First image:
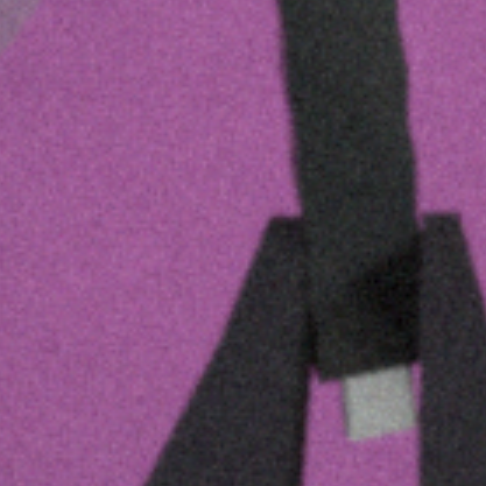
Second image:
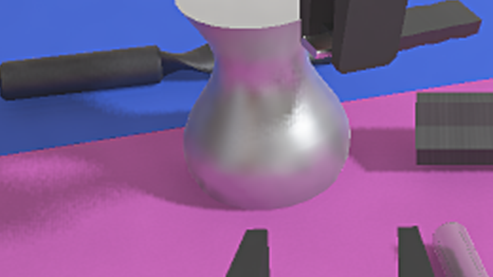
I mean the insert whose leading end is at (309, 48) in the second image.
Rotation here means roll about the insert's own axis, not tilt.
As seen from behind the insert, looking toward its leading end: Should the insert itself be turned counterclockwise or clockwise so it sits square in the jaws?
clockwise
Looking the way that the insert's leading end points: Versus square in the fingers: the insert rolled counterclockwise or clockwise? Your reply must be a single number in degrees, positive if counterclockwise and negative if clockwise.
13
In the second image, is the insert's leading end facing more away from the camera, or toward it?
toward
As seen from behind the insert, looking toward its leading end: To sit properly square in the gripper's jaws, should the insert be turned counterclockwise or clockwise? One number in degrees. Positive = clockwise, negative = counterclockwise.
13
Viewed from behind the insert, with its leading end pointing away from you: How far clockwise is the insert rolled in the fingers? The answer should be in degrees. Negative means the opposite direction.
-13
